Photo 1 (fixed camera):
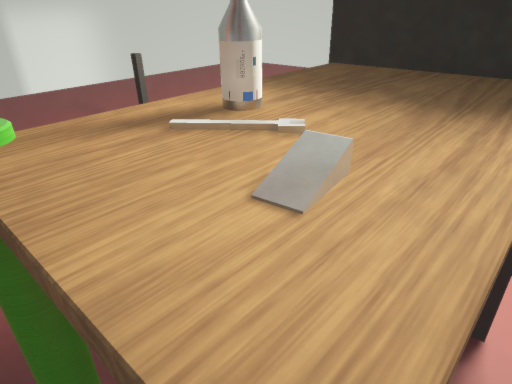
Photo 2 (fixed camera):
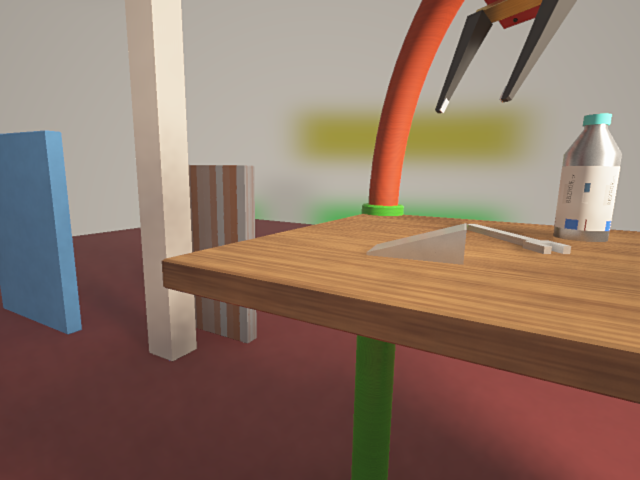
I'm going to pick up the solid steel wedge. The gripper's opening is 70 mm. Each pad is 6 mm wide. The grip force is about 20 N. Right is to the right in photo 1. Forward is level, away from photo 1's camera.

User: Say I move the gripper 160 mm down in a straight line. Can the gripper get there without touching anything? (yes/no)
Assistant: no
